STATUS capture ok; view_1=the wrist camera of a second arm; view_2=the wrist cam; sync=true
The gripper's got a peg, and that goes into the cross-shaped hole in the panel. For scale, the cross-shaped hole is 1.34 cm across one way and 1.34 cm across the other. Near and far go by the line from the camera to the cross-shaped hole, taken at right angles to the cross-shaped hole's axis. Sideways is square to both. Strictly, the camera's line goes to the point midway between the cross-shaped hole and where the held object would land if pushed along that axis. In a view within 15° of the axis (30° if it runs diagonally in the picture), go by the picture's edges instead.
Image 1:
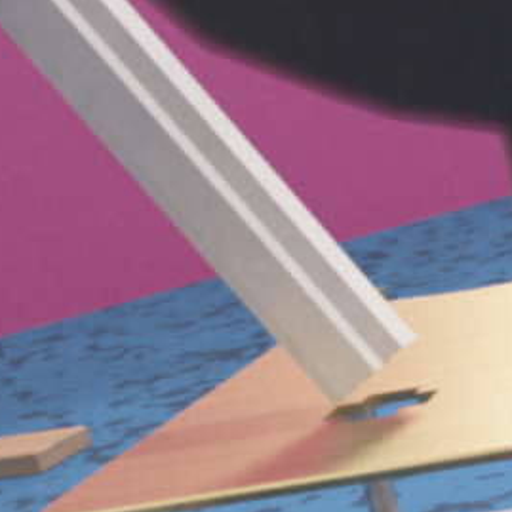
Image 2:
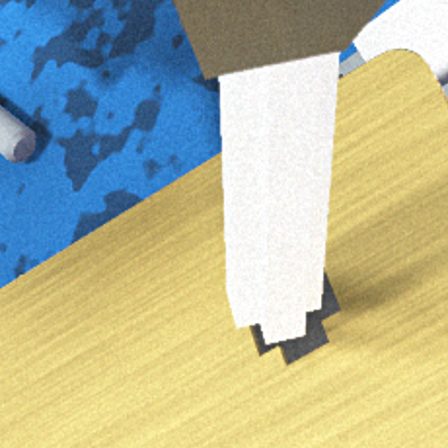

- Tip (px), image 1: (375,371)
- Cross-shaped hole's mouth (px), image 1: (381,404)
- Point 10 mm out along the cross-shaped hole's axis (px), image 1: (361,325)
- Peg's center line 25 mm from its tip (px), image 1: (236,212)
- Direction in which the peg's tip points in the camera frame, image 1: [0.64, 0.76, 0.11]
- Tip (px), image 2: (273,300)
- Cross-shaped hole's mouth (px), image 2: (291,311)
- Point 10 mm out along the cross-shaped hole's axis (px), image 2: (257,288)
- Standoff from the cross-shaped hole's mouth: 4 mm
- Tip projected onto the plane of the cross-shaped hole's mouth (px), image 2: (288,310)
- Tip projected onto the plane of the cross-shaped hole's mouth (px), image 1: (383,405)
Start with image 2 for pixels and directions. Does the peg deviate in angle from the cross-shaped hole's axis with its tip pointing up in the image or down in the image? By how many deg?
24 degrees down
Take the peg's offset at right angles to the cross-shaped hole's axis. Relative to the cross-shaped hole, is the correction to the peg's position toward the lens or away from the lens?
Toward the lens
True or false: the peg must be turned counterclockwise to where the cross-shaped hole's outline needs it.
True
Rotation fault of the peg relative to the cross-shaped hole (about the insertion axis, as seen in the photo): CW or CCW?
CW
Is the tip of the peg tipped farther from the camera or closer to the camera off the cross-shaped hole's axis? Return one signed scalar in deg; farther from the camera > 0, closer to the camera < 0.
+18
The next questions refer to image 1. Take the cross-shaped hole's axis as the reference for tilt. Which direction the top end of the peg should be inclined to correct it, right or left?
It should be inclined to the right.
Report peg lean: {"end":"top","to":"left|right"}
{"end":"top","to":"left"}
